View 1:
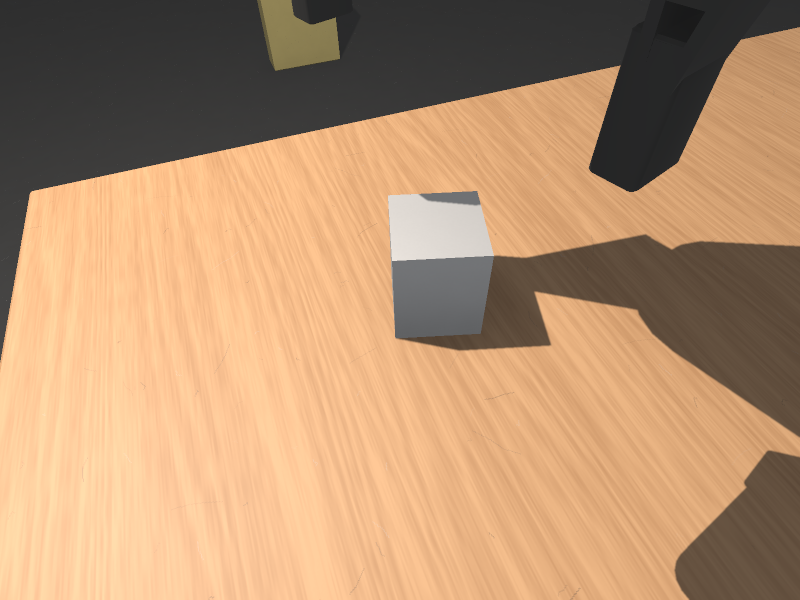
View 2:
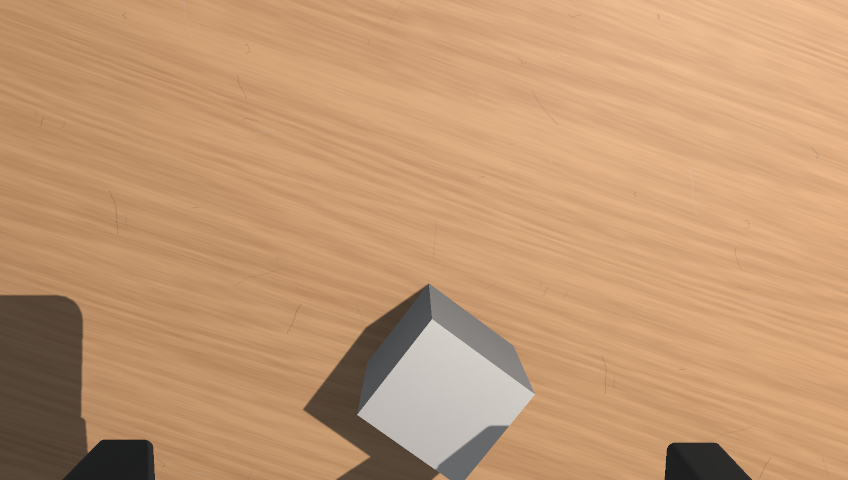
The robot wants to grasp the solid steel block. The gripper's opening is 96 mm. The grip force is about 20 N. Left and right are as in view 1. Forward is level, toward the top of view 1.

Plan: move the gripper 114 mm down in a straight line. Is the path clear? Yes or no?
No
